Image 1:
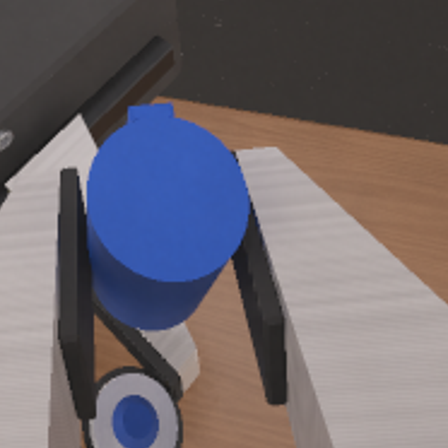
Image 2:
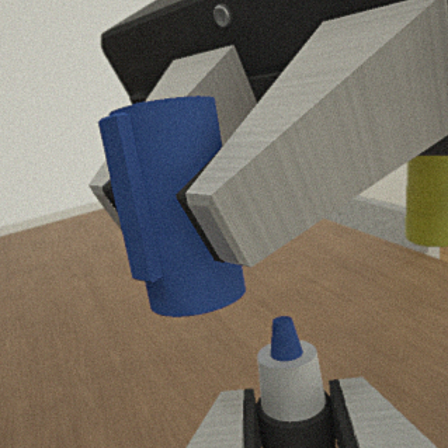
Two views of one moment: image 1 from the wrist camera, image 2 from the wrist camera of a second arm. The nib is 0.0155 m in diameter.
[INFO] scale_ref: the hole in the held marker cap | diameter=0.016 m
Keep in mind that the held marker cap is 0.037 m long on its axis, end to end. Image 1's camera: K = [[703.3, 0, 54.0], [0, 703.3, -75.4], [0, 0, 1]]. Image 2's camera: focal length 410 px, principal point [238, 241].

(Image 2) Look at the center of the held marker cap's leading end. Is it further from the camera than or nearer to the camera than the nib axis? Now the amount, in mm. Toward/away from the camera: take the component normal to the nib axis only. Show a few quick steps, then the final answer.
Leading end at [198, 297], nib at [282, 320]
Gap along the axis ≈ 12.3 mm
Pushed straight on, it lands at [208, 354]
Its miss has a component of 22.5 px nearer to the camera
Scale that way ≈ 1.99 px/mm
Offset = 22.5 / 1.99 = 11.3 mm
Answer: Nearer, 11.3 mm
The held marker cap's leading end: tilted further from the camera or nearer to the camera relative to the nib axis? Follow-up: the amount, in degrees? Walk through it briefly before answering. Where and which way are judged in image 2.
If it were straight, the held marker cap would be seen about 71° from end-on
It's seen about 71° from end-on
Its back end leans 71 - 71 = 0°
Answer: 0°
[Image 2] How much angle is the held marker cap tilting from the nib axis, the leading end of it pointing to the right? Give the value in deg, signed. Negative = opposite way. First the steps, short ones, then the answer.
Leading end at [198, 297]
30 mm back along its center line: [169, 144]
If it were straight, that would be at [171, 143]
The difference has a component of 1.8 px to the left
At about 5.47 px/mm, that's 1.8 / 5.47 = 0.3 mm
Its back end leans asin(0.3 / 30) = 1° that way, so its leading end points to the right
Answer: 1
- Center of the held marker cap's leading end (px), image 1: [148, 263]
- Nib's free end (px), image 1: [137, 420]
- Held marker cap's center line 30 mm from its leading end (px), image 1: [162, 209]
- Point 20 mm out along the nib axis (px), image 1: [143, 415]
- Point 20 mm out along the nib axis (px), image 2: [271, 236]
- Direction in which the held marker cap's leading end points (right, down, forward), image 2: [0.16, 0.97, 0.21]
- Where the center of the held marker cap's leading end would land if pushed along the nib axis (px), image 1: [144, 278]
